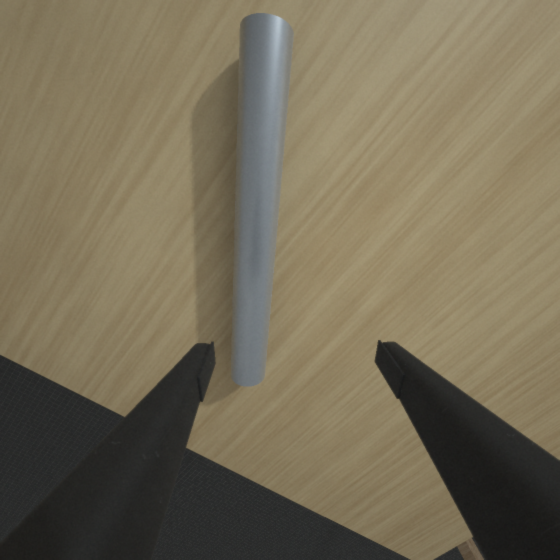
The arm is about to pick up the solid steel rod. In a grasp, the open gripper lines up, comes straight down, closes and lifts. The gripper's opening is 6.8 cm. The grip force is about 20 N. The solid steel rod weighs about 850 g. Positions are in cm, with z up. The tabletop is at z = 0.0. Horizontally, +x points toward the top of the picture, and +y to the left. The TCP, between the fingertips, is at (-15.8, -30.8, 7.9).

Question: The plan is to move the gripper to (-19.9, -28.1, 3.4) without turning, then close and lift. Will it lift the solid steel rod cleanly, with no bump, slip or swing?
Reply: No

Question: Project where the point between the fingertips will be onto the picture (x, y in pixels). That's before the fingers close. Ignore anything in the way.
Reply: (247, 364)

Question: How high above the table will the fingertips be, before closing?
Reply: 3.4 cm

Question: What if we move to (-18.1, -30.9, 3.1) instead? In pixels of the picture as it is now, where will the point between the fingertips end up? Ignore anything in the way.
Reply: (291, 337)

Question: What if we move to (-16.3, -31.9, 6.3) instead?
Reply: (316, 340)

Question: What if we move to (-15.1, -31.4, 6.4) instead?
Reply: (305, 320)

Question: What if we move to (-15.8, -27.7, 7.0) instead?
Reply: (227, 340)

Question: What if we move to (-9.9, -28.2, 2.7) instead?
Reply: (242, 202)

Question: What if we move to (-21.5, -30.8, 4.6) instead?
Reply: (289, 396)

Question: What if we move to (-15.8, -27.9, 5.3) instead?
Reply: (237, 321)

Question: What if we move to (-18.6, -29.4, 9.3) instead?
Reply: (264, 433)
